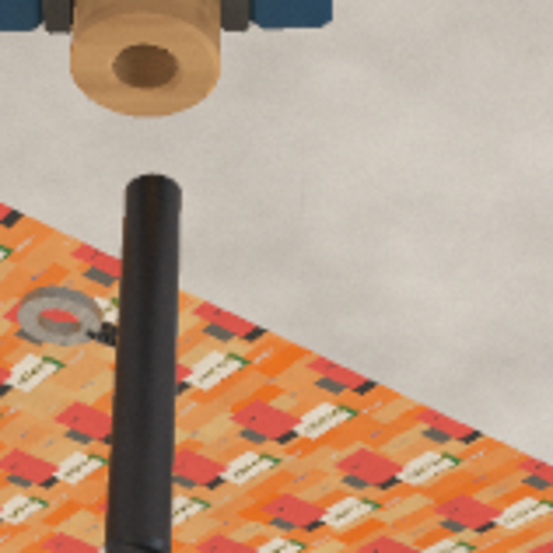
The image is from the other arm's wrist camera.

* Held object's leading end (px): [153, 187]
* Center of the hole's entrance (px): [144, 71]
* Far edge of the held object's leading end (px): [152, 201]
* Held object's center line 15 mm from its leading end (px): [145, 370]
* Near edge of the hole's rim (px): [145, 48]
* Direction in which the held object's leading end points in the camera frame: [0.02, -0.72, 0.69]
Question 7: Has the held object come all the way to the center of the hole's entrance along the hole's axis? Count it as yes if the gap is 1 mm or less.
Yes
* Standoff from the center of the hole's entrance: 0.2 mm
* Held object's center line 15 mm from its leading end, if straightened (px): [145, 369]
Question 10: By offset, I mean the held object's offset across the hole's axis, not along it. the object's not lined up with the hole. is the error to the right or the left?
to the right
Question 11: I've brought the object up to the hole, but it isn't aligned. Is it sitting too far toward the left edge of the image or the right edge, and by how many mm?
The right edge, 0.9 mm
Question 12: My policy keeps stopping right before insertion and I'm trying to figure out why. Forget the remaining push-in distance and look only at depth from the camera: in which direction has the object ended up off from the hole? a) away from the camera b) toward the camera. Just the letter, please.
a
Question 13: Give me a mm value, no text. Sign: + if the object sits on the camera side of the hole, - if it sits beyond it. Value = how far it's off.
-11.9
